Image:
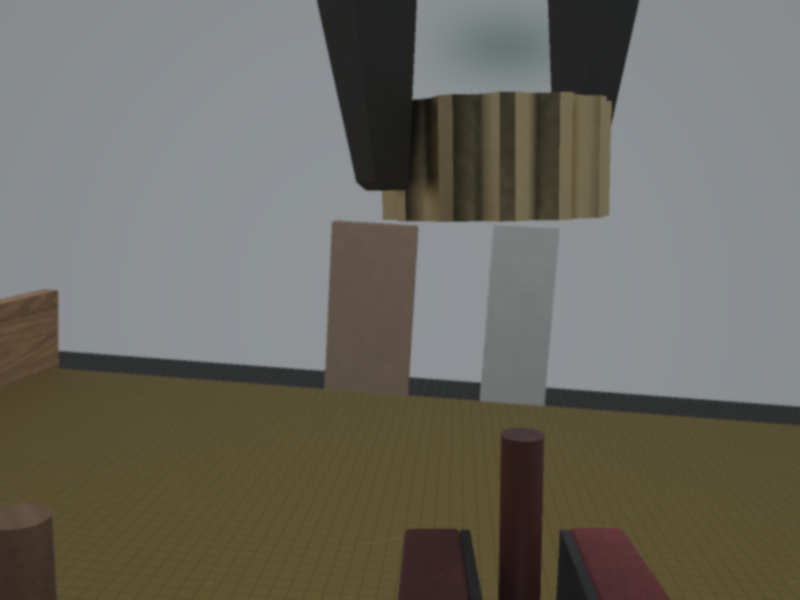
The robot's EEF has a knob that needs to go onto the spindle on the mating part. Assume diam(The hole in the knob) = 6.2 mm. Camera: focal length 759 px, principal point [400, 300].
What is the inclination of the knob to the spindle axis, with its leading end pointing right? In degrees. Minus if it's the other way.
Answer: 1

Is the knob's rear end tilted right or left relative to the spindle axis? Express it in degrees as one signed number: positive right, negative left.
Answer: -1

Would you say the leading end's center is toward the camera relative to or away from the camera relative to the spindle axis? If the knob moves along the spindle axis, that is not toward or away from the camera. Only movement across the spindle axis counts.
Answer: away
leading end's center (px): [493, 217]
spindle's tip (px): [522, 434]
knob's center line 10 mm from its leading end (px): [493, 142]
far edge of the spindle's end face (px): [522, 427]
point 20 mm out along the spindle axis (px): [525, 287]
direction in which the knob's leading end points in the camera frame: [0.02, 0.99, 0.14]
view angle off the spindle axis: 72°
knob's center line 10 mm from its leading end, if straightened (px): [494, 142]
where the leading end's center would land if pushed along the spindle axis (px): [491, 421]
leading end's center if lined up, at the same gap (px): [526, 218]
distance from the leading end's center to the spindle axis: 6.9 mm
